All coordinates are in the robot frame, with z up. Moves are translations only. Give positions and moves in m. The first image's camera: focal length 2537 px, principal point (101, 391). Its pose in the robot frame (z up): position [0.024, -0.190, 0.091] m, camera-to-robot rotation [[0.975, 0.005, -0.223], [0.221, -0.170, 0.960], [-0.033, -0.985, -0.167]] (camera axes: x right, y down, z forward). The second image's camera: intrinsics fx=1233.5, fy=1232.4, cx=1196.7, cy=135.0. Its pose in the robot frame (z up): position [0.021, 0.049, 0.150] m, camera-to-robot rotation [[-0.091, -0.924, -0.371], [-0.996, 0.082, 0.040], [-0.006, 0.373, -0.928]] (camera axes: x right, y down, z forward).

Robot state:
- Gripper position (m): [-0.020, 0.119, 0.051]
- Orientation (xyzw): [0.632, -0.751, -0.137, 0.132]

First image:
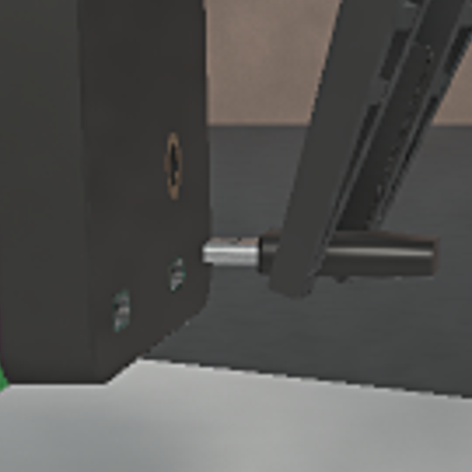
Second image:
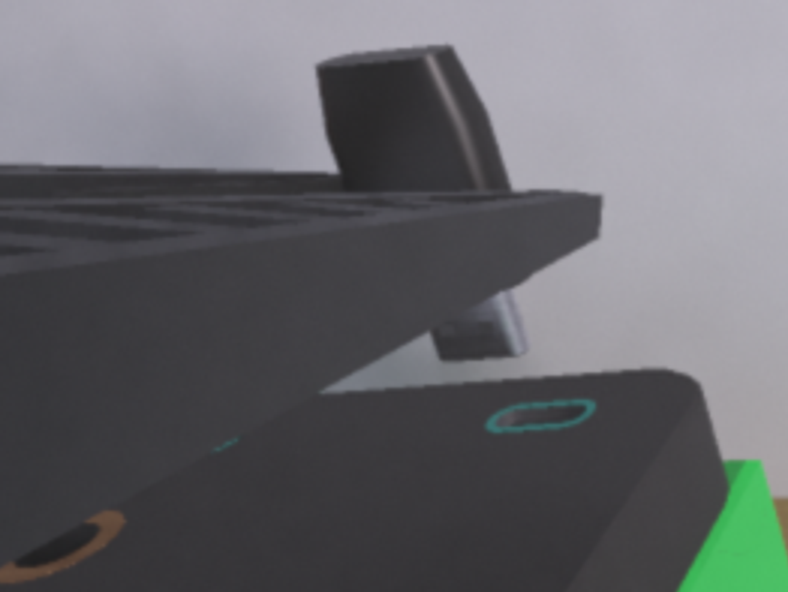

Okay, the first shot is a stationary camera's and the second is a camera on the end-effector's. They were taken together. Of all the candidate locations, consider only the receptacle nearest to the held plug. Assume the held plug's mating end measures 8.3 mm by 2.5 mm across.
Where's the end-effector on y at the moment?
0.119
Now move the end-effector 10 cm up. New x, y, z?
[-0.020, 0.119, 0.151]
